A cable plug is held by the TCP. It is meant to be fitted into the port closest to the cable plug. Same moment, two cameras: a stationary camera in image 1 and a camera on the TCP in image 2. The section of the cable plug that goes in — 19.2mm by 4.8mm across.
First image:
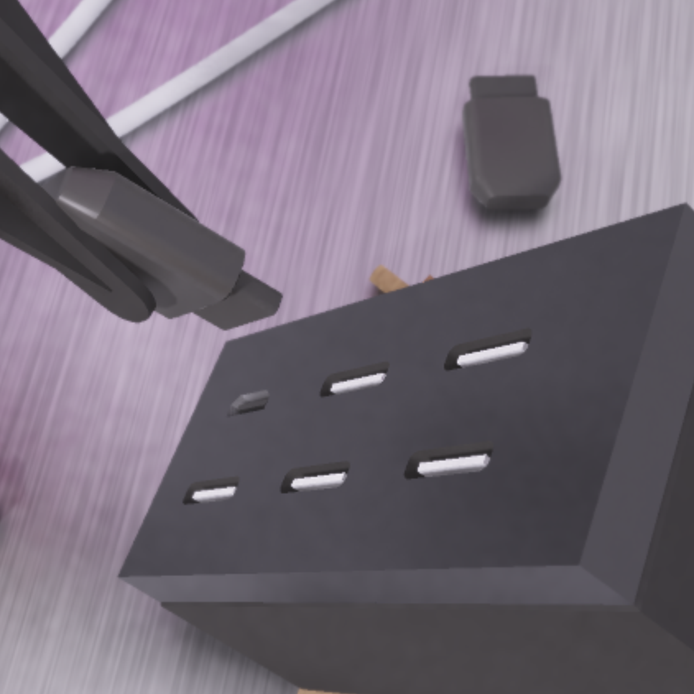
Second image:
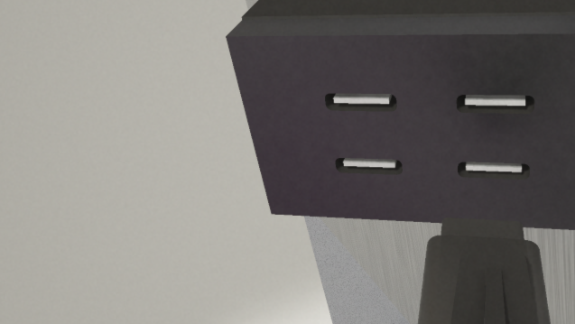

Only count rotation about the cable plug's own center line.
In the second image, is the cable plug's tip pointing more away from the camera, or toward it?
away
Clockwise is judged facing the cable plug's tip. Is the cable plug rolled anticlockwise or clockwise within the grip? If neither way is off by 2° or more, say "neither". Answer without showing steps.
neither
